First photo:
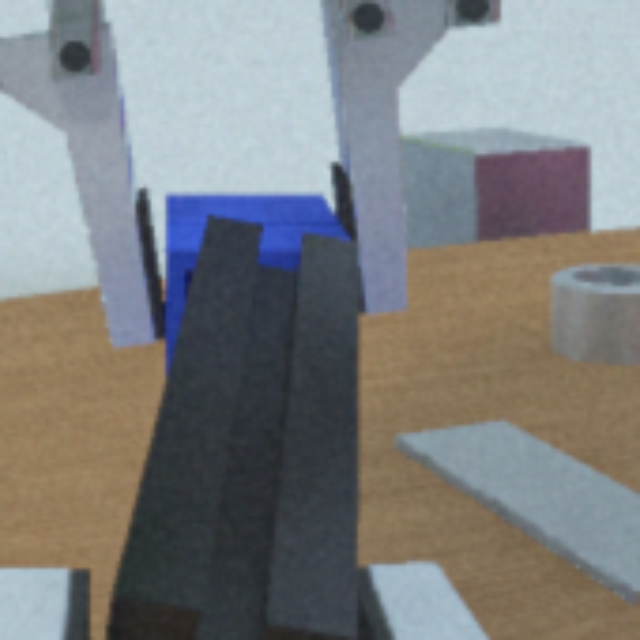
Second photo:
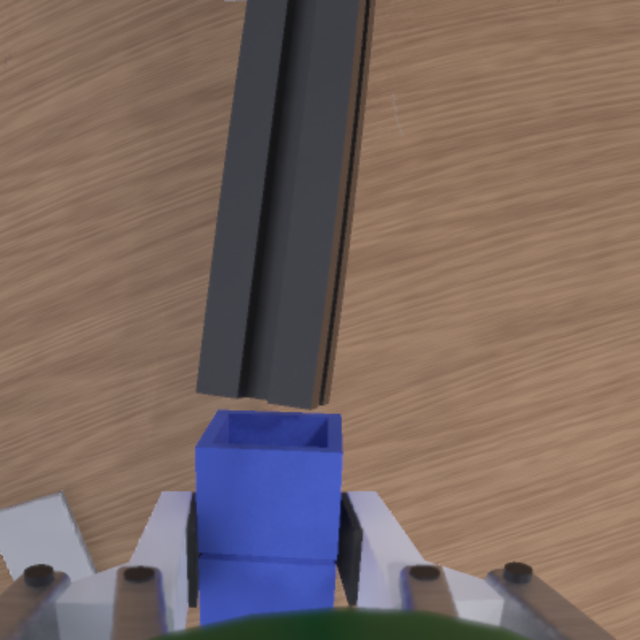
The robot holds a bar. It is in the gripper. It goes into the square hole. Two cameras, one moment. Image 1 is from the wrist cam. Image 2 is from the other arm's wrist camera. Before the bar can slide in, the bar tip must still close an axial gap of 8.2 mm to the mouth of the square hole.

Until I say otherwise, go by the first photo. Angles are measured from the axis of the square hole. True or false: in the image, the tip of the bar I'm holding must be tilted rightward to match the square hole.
False
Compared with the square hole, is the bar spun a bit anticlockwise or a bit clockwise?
clockwise
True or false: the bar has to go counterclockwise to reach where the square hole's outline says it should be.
True.
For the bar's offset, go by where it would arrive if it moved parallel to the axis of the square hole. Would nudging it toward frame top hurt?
Yes
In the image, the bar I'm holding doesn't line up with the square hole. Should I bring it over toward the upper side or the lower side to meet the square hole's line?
lower
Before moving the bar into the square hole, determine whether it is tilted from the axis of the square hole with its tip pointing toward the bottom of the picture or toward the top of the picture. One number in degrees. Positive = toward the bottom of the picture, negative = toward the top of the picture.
-10
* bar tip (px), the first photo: (270, 297)
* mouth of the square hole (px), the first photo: (260, 343)
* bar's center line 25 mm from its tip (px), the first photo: (260, 375)
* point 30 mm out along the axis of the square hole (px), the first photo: (273, 402)
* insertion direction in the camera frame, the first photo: [0.04, -0.35, 0.94]
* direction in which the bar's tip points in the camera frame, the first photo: [0.14, -0.50, 0.85]
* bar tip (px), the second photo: (266, 398)
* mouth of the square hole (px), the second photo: (274, 429)
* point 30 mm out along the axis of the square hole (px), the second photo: (275, 274)
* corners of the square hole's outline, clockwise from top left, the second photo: (228, 413), (328, 416), (327, 447), (212, 443)
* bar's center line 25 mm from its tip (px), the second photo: (283, 260)
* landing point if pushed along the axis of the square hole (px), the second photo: (265, 441)
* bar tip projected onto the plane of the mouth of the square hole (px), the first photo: (267, 284)
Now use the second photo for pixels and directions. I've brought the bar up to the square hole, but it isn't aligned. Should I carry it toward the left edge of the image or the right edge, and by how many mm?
The right edge, 1.6 mm
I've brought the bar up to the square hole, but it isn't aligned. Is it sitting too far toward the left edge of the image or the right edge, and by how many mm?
The left edge, 1.6 mm
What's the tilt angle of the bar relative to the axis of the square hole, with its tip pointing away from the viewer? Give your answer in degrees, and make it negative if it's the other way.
-9
